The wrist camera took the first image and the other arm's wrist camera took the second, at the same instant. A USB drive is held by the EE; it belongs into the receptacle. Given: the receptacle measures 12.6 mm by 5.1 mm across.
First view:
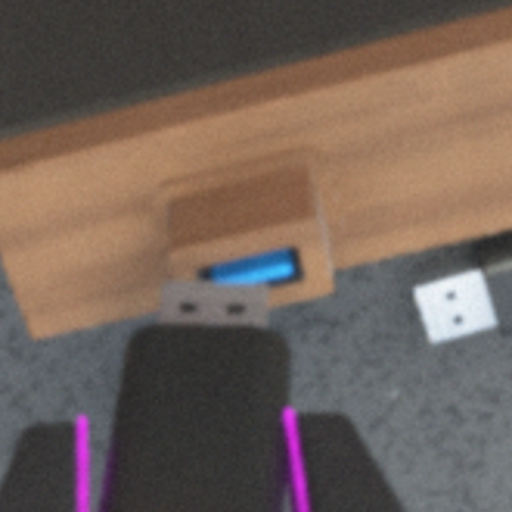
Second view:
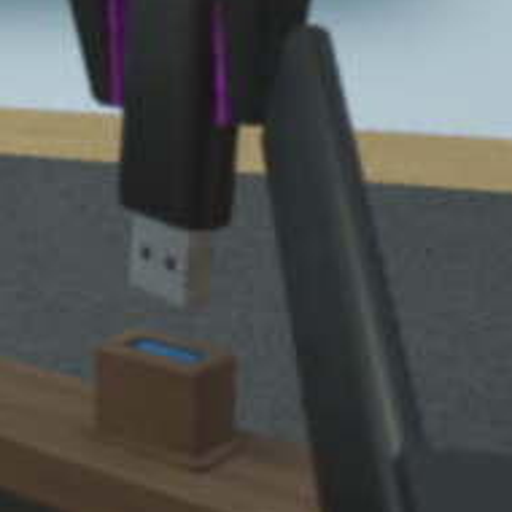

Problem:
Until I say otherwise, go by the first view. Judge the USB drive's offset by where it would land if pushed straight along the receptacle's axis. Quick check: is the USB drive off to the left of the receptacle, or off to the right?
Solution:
It's off to the left.
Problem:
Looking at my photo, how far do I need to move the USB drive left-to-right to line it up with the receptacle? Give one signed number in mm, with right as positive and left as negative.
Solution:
+4.2 mm
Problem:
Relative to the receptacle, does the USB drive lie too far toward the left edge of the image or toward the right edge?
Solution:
It lies too far toward the left edge.
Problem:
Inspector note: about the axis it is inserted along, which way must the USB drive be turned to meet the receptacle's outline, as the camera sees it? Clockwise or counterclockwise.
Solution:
counterclockwise
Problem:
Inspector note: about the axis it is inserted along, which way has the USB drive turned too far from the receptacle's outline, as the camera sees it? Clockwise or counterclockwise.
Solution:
clockwise
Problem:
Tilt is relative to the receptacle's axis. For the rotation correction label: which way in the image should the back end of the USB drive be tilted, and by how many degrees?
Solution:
Right, 4°
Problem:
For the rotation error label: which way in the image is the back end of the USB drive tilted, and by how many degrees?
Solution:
Left, 4°
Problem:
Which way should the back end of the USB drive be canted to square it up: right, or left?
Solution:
It should be canted right.
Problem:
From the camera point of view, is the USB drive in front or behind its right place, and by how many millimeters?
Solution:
In front, 3.5 mm
